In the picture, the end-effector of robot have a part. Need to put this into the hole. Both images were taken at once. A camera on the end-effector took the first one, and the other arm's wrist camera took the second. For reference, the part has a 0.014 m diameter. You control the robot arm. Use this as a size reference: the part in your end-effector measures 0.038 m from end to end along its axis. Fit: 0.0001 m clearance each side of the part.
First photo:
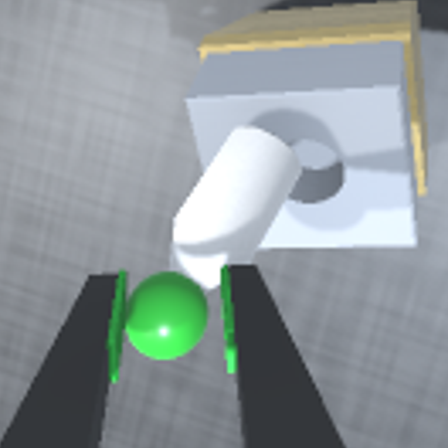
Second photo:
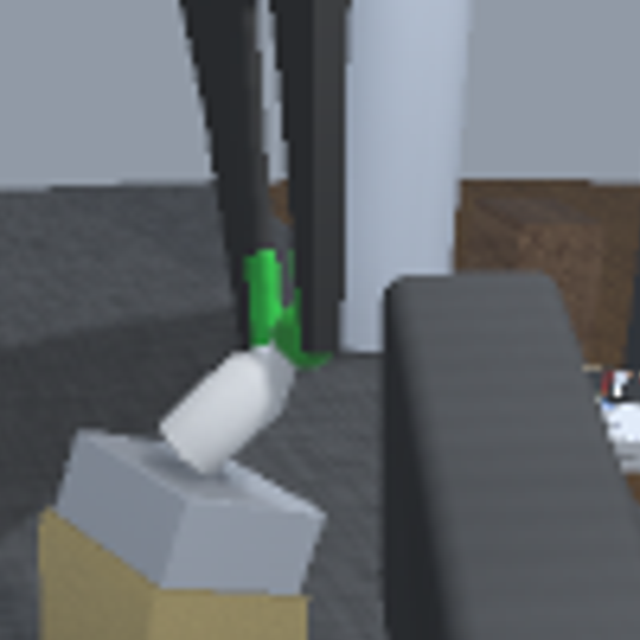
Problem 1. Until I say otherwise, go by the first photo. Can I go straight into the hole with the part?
Not yet. Tilt the part's back end 15° right and 25° towards the camera, pivoting on its leading end. Shift the part 7.6 mm right and 6.0 mm away from the camera. Then guide it straight in.
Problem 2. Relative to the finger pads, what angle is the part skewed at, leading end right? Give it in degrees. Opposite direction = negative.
+33
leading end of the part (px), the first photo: (267, 151)
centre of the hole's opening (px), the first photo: (306, 172)
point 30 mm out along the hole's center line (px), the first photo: (280, 294)
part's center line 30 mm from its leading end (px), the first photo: (174, 302)
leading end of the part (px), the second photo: (185, 450)
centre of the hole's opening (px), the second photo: (196, 469)
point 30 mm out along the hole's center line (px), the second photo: (241, 323)
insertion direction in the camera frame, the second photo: [-0.30, 0.91, 0.27]
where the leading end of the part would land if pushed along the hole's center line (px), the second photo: (178, 473)
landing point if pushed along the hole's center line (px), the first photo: (271, 135)
